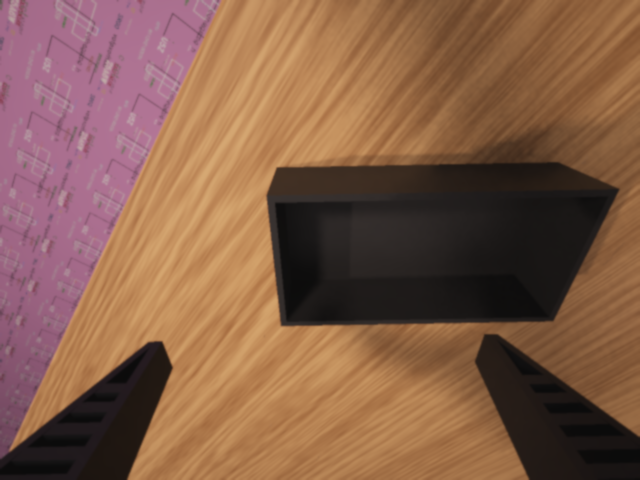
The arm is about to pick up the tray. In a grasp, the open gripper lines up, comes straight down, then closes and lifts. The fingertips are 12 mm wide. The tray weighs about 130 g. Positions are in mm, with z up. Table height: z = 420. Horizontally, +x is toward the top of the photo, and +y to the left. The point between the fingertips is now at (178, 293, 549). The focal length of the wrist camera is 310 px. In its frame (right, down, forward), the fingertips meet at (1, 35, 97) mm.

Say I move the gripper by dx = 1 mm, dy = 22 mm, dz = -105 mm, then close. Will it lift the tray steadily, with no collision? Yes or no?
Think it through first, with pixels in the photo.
Open fingertips: (203, 209) and (364, 206)
Their height above the table: 23 mm
Way in: clear.
The fingers overlap it by 23 mm from their tips.
Width at the pads: 3 mm
Once gripped, the pads press on it head-on.
Weight: about 130 g
Center of mass: (414, 240), 92 mm horizontally from the middle of where it's gripped
The pads can hold that.
Answer: Yes

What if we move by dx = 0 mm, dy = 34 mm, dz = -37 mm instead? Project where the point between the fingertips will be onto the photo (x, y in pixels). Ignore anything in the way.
(239, 279)

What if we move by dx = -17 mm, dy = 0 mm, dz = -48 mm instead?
(321, 293)

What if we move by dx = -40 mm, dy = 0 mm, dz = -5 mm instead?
(322, 410)

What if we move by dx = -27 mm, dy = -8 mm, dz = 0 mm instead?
(344, 402)
